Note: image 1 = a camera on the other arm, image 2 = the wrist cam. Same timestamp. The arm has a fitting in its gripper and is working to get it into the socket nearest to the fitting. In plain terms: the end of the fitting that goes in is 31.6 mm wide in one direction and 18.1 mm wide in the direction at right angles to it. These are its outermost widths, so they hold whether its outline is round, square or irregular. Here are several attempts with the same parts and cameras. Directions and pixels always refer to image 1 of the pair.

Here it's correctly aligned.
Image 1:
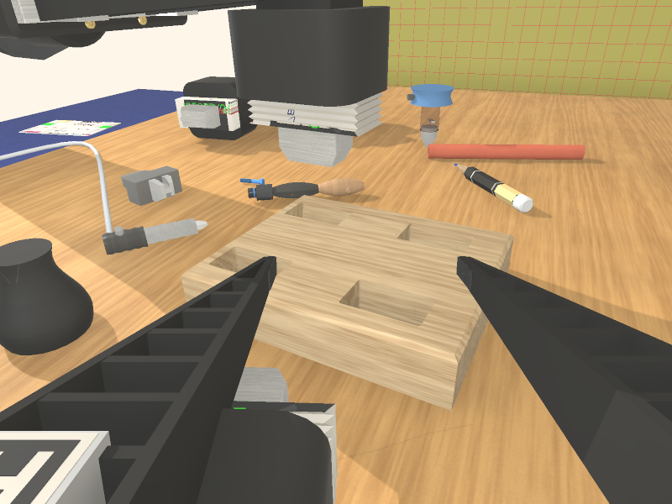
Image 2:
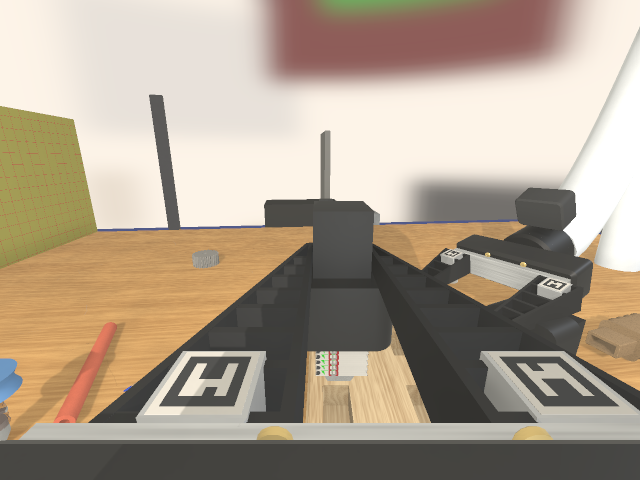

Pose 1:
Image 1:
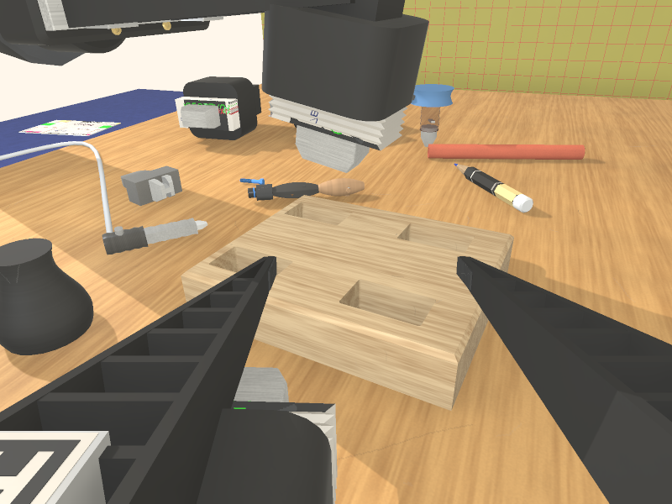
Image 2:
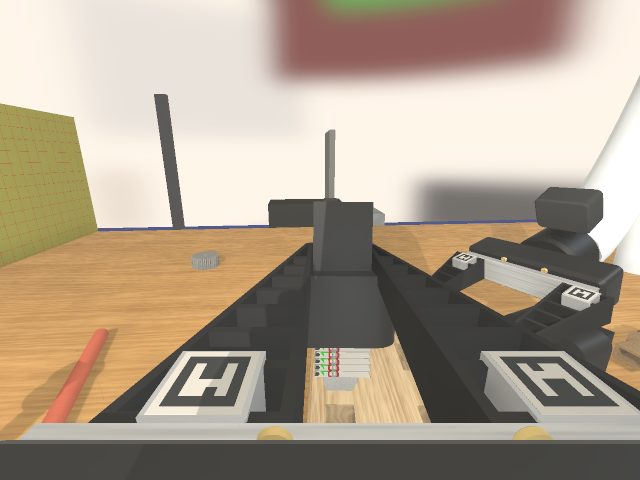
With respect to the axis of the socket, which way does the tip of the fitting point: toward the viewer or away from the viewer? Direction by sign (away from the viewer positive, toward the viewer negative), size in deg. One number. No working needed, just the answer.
5
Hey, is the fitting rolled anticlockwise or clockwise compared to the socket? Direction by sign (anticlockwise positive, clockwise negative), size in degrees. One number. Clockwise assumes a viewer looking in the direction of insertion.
1
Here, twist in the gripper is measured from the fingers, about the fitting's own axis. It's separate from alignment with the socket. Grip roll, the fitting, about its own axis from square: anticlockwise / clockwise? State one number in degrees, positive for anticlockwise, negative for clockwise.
0
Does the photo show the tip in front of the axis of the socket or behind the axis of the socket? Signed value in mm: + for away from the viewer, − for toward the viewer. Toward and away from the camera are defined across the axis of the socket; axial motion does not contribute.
-2.1
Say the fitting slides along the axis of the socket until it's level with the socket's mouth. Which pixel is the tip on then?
[331, 214]

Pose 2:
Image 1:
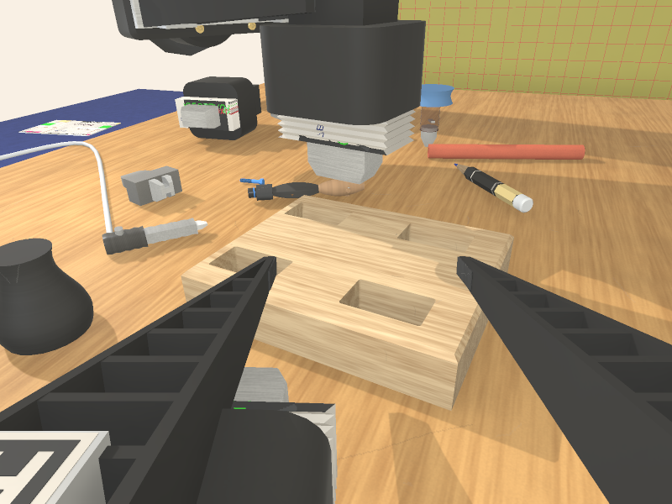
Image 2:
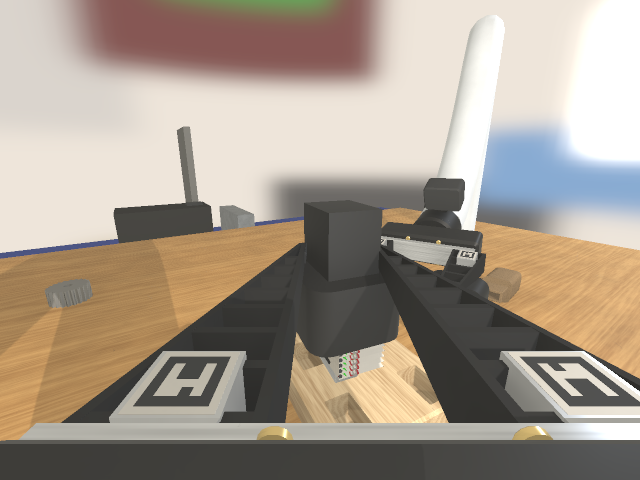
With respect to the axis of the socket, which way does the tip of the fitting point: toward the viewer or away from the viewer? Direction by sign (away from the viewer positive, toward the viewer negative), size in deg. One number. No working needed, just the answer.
0
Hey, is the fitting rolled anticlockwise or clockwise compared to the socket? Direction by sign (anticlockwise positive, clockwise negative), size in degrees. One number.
-5
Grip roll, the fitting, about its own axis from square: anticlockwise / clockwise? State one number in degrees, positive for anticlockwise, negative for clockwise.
22
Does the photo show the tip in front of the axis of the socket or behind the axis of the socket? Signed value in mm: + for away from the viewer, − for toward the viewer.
-8.2
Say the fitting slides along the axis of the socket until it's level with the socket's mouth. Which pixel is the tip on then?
[345, 218]

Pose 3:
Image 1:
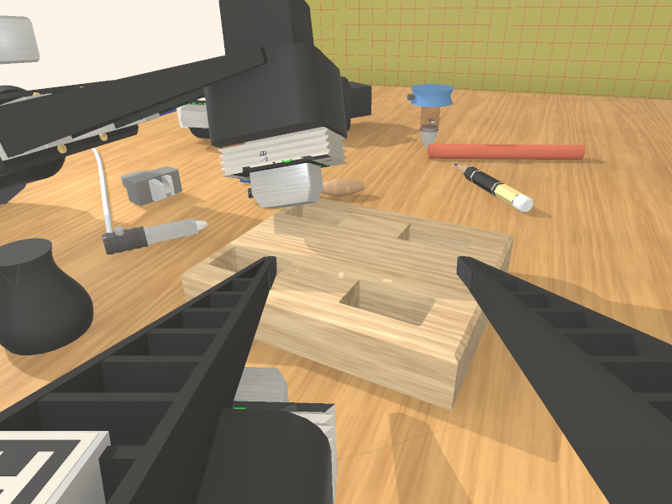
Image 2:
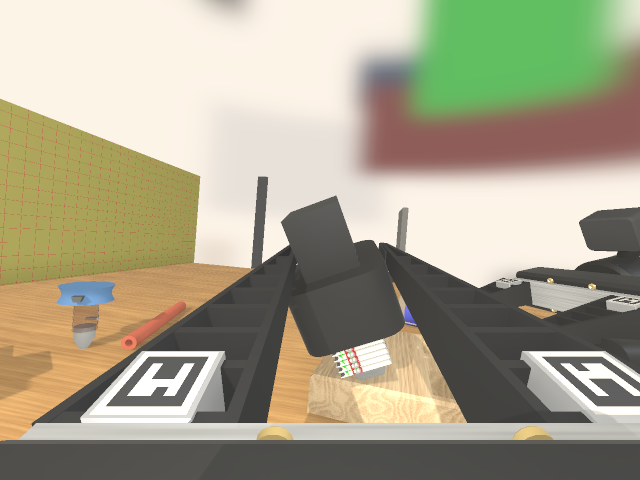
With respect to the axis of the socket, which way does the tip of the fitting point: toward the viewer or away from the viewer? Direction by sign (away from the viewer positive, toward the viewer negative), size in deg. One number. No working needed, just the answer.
-27
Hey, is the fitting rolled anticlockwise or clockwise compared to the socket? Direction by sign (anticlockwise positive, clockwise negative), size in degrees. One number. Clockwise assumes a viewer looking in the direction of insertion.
11
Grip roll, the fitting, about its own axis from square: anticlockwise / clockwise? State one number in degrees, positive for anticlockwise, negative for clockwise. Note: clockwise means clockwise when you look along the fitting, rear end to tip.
-3
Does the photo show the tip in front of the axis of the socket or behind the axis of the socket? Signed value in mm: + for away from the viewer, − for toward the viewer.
-6.5
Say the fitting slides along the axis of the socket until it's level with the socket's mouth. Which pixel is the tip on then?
[290, 219]

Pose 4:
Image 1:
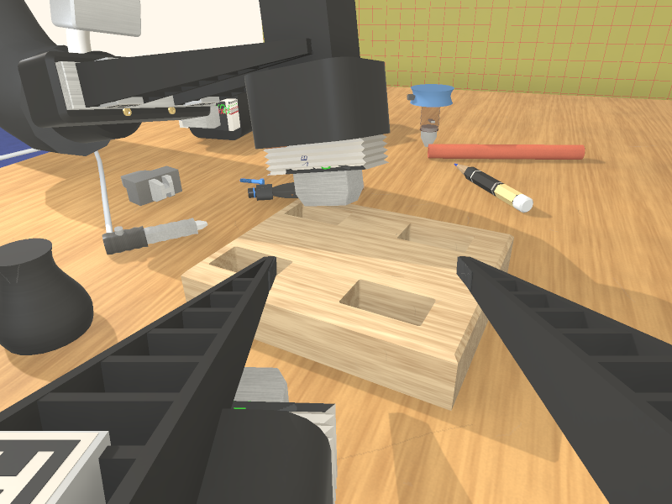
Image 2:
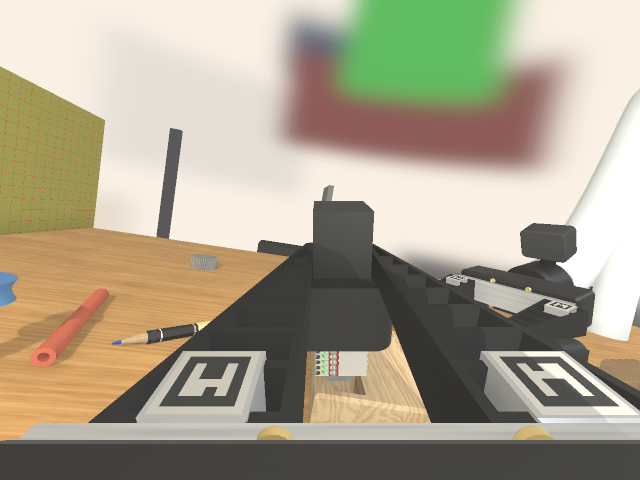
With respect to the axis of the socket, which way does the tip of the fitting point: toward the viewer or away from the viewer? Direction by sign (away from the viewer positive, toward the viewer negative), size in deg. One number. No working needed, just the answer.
-14
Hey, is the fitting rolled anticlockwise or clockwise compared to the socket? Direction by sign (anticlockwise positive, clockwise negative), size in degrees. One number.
0
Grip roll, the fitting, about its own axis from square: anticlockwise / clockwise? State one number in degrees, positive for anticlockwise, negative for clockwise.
0
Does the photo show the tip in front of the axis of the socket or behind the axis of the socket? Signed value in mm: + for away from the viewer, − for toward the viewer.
3.2
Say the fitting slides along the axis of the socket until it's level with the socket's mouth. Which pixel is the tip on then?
[331, 209]

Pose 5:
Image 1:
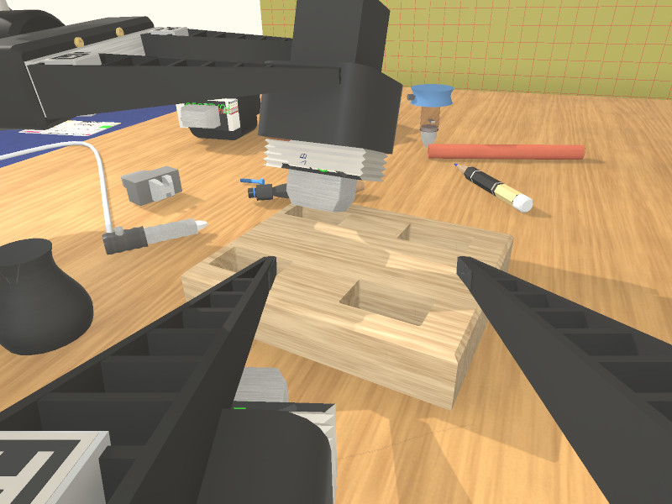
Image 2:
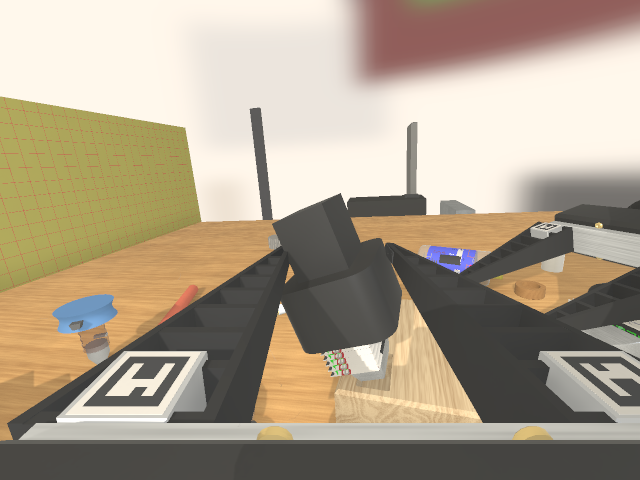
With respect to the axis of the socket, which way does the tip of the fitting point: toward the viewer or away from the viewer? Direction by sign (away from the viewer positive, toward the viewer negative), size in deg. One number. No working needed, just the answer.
-17
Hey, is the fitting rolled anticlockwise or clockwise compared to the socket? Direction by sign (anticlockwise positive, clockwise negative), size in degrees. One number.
-2
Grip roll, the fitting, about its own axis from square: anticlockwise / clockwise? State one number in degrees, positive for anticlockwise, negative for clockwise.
-20
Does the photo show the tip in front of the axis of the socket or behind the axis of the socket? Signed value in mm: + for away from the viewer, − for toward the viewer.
0.0
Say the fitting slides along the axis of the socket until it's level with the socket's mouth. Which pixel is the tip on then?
[318, 212]
